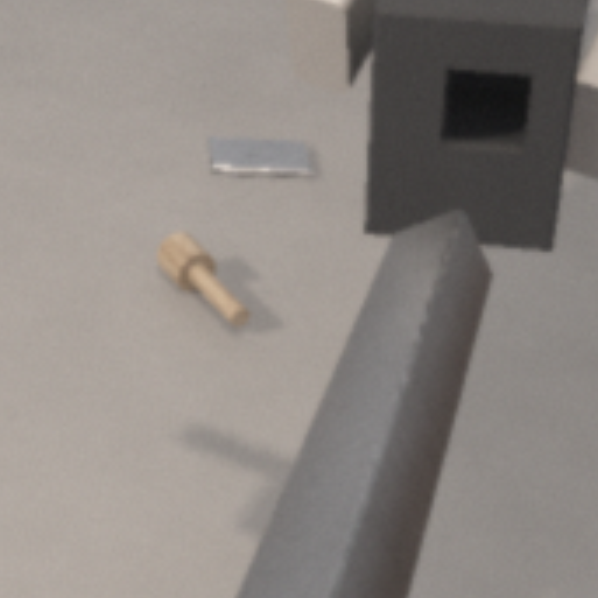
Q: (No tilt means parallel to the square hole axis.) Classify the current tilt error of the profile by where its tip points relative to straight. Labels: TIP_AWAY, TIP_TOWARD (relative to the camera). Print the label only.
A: TIP_AWAY

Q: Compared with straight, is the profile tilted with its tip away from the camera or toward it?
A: It's tilted with its tip away from the camera.

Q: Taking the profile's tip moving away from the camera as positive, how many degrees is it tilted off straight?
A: 7.5°

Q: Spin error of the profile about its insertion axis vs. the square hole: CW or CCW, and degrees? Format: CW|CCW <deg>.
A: CCW 28.7

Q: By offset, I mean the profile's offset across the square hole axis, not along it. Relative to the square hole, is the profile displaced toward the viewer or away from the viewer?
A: Away from the viewer

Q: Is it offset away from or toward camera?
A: Away

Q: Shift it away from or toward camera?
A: Toward

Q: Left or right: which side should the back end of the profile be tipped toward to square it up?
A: Right

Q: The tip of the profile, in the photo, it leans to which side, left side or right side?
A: right

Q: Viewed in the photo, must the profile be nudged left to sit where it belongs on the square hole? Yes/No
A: No

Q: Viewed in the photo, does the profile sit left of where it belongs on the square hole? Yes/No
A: Yes

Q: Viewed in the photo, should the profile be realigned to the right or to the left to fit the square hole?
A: Right
